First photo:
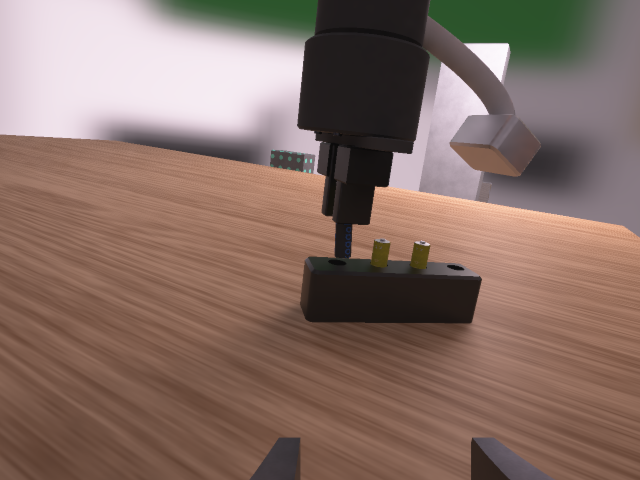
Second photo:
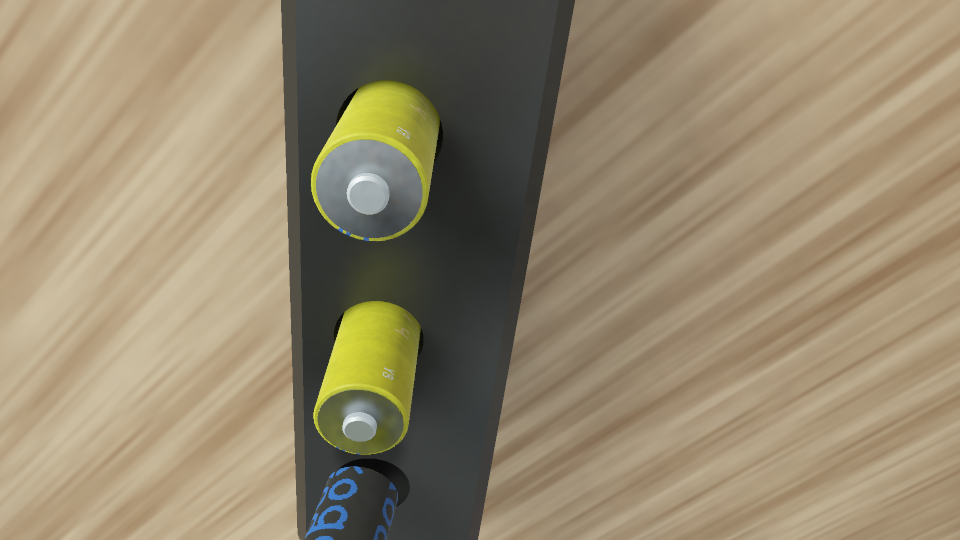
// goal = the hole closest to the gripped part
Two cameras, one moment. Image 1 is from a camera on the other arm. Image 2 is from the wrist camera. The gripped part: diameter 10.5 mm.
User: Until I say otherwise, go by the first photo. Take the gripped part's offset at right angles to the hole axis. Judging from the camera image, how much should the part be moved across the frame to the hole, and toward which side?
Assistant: 2.9 mm toward the left
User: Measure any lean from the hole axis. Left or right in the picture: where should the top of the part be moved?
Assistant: Right
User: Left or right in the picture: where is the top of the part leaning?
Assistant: Left
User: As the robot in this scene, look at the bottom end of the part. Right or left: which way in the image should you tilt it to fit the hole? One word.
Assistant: left
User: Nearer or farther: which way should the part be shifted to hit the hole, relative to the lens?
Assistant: Nearer
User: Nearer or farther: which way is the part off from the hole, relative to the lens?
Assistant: Farther
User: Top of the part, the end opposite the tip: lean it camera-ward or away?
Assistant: Camera-ward
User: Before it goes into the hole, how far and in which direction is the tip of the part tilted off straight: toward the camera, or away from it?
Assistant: 6° toward the camera
